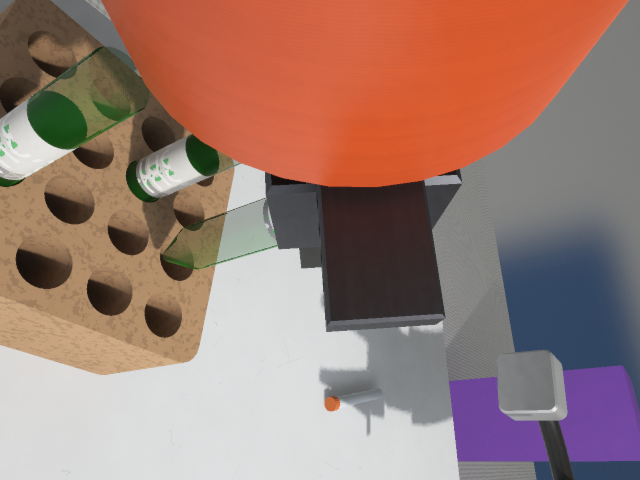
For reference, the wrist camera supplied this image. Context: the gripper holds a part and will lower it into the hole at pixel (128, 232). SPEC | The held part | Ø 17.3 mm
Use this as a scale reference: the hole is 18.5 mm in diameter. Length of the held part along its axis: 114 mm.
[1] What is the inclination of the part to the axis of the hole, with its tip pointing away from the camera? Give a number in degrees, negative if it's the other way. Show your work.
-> If it were straight, the part would be seen about 42° from end-on
It's seen about 42° from end-on
Its rear end leans 42 - 42 = 0°
=> 0
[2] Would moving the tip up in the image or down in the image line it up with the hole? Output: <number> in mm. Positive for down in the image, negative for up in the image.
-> -13.9
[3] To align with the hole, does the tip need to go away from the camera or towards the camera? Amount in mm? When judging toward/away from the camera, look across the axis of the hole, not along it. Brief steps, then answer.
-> Tip at x=167, y=256, hole at x=128, y=232
Gap along the axis ≈ 7.2 mm
Pushed straight in, it lands at x=155, y=260
Its miss has a component of 14.2 px away from the camera
Scale that way ≈ 2.03 px/mm
Offset = 14.2 / 2.03 = 7.0 mm
=> towards, 7.0 mm
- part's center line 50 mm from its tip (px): x=263, y=224
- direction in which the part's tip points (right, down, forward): [-0.83, 0.24, 0.51]
